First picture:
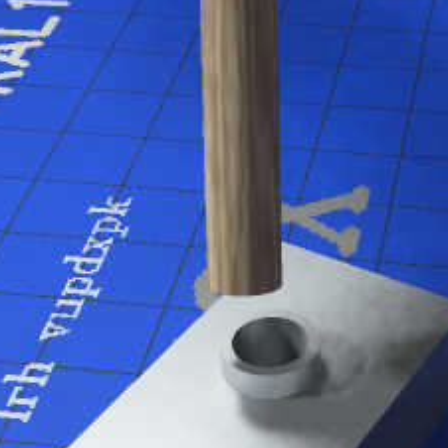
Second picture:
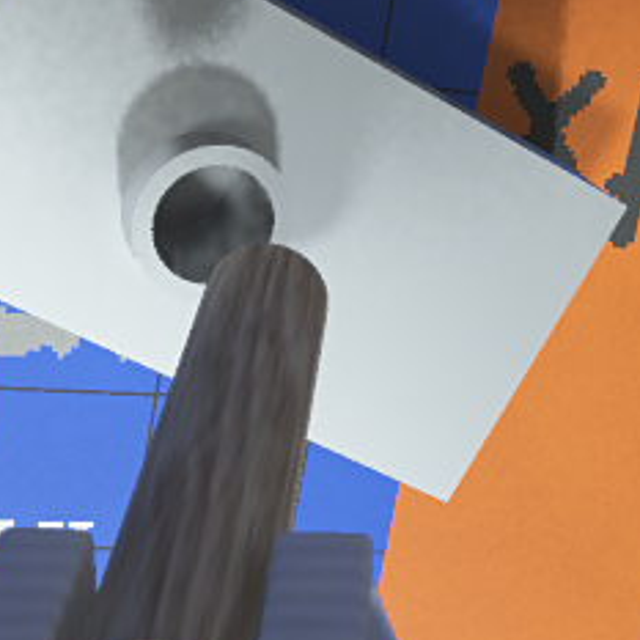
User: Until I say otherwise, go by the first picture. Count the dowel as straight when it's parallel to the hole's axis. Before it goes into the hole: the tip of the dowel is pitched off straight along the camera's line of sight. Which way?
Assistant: Toward the lens

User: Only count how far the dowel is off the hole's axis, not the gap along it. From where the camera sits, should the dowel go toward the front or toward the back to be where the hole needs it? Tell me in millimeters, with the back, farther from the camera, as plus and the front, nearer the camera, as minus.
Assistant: +1.4 mm

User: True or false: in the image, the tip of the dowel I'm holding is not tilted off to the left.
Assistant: False

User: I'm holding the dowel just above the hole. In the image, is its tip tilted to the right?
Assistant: No

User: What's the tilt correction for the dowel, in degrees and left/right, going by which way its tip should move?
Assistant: 2.1° right

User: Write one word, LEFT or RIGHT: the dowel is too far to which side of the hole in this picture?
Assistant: LEFT

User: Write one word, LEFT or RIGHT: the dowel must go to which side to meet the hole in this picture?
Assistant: RIGHT

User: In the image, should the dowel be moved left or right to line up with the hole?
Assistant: Right
